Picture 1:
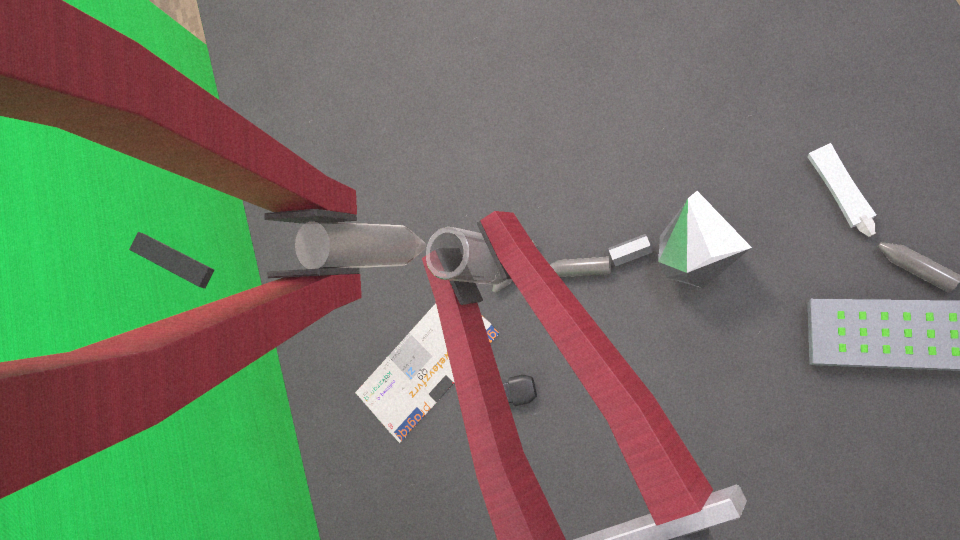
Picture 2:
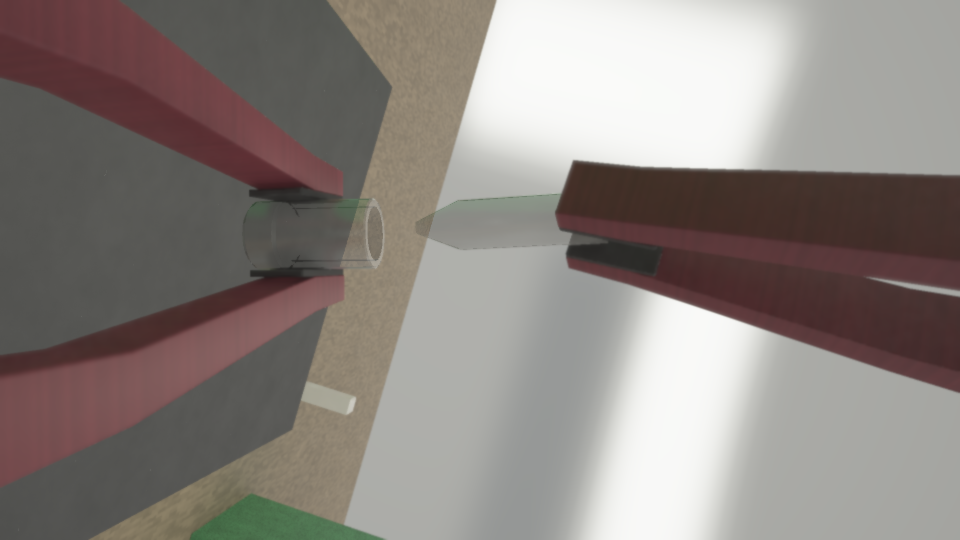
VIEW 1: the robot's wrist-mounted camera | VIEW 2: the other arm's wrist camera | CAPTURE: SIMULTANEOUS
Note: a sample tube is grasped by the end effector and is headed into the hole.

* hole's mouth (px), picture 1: (446, 253)
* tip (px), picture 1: (421, 245)
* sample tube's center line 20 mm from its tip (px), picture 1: (381, 245)
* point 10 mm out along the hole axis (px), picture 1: (428, 250)
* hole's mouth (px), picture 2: (375, 233)
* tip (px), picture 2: (417, 227)
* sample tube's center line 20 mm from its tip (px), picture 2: (493, 223)
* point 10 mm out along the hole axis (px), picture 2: (414, 232)
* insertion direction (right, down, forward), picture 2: [-0.99, 0.01, 0.13]
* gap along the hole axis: 10.3 mm
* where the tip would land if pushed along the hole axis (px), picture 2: (377, 228)
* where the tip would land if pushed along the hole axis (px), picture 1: (440, 248)

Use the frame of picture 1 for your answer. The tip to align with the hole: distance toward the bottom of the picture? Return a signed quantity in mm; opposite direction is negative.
1.1

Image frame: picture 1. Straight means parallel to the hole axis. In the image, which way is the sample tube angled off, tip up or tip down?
Tip up

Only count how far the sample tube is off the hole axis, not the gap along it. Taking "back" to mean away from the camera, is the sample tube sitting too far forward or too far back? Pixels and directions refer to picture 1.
too far back

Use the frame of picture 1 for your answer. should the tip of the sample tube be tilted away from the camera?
no

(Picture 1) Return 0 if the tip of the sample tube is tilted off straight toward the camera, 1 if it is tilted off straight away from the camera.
1

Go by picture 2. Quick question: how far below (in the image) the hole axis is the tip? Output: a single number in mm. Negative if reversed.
-1.3

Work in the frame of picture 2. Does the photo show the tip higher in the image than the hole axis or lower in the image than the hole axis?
higher

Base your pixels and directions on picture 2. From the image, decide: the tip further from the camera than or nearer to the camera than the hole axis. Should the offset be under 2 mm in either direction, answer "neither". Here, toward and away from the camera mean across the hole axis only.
further

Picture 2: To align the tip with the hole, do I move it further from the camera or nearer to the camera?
nearer
